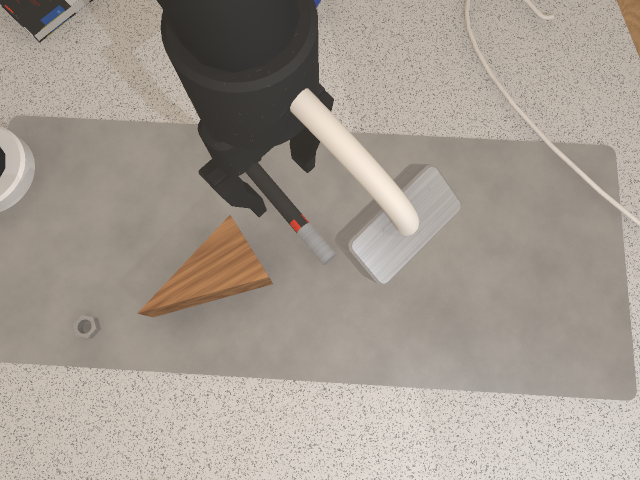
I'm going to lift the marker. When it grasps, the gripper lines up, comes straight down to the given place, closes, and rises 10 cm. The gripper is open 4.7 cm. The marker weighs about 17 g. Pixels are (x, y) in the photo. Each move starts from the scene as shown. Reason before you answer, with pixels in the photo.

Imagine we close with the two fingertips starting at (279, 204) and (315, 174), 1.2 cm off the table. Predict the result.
Way in: a finger hits the marker at (284, 210).
Answer: A finger hits the marker on the way in.

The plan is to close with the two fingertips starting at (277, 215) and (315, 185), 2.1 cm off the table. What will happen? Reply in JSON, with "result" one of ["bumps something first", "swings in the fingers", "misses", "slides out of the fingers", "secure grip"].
Way in: clear.
Between the pads: nothing. They close 0.5 cm short of it.
Answer: {"result": "misses"}

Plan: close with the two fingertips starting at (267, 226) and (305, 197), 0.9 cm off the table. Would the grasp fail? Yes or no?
Way in: clear.
The fingers overlap it by 0.8 cm from their tips.
Width at the pads: 1.5 cm
Once gripped, the pads press on it about 5° from head-on.
Weight: about 17 g
Center of mass: (284, 205), 0.7 cm horizontally from the middle of where it's gripped
The pads can hold that.
Answer: No

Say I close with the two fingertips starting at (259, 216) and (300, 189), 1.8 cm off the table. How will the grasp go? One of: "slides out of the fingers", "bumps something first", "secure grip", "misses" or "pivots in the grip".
Way in: clear.
Between the pads: nothing. They close 0.2 cm short of it.
Answer: misses
